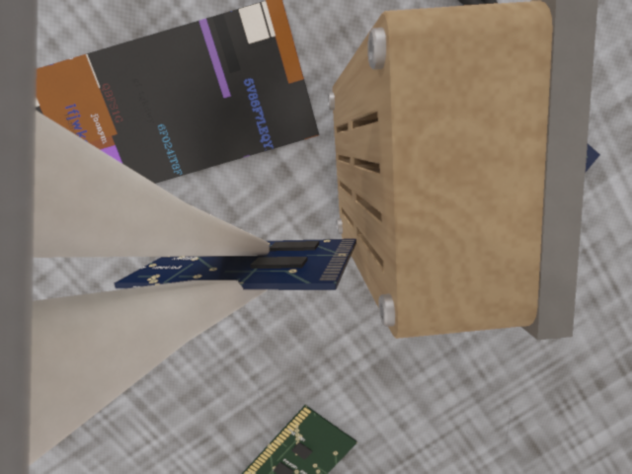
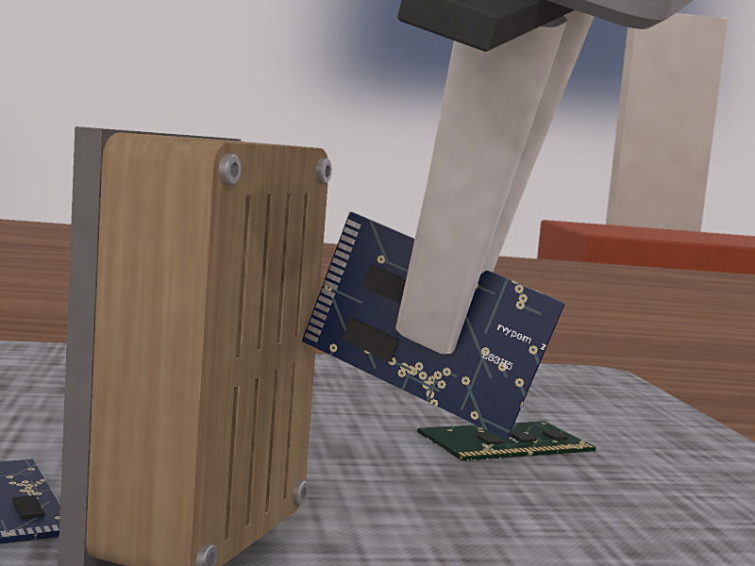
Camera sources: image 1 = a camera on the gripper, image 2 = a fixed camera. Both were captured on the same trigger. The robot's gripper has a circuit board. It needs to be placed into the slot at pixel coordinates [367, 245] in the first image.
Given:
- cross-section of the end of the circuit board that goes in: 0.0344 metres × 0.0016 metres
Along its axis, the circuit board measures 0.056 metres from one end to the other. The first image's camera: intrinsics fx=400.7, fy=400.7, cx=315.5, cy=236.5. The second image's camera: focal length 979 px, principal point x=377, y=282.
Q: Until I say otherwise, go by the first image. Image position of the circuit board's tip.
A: x=347, y=260

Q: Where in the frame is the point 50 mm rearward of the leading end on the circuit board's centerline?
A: x=173, y=262

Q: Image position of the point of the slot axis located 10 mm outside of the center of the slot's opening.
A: x=327, y=249

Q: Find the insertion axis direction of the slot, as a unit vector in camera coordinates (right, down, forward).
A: [1.00, -0.09, 0.04]

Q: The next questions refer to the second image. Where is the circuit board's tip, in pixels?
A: x=326, y=276

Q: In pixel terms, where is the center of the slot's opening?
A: x=301, y=266

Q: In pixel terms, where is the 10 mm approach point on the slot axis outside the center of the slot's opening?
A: x=340, y=271

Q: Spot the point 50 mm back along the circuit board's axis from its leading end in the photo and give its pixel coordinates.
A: x=513, y=362

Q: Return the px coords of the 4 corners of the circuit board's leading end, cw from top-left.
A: x=349, y=211, x=351, y=211, x=303, y=340, x=301, y=341

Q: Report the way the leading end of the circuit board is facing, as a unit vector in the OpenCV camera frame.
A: [-0.88, -0.39, 0.28]

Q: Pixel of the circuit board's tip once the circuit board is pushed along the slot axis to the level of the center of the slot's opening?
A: x=308, y=274

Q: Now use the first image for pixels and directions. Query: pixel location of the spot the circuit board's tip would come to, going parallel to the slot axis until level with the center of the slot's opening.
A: x=366, y=258

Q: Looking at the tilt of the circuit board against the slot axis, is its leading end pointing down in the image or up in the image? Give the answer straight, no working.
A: down

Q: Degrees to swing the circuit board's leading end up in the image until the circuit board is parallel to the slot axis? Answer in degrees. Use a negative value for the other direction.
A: 4

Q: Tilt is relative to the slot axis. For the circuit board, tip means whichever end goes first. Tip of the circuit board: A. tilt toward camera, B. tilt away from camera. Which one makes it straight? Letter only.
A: B

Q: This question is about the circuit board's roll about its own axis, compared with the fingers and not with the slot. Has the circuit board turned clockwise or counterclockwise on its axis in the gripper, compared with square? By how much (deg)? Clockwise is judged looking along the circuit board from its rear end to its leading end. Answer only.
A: clockwise, 18°

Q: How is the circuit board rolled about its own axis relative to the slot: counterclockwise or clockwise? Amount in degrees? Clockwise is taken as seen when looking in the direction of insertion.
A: clockwise, 2°

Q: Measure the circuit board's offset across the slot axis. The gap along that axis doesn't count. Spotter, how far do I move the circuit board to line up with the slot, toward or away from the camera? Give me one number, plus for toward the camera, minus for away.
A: +3.5 mm

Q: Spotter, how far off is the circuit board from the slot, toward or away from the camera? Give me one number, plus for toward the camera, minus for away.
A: -3.5 mm
